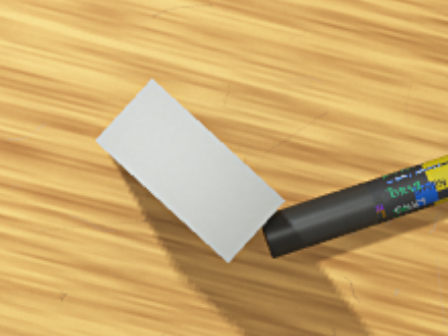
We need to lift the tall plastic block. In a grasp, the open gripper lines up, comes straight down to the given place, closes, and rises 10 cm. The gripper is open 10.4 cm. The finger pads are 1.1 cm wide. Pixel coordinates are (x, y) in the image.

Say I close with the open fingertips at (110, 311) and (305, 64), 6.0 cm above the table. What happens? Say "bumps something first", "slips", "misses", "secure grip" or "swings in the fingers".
secure grip
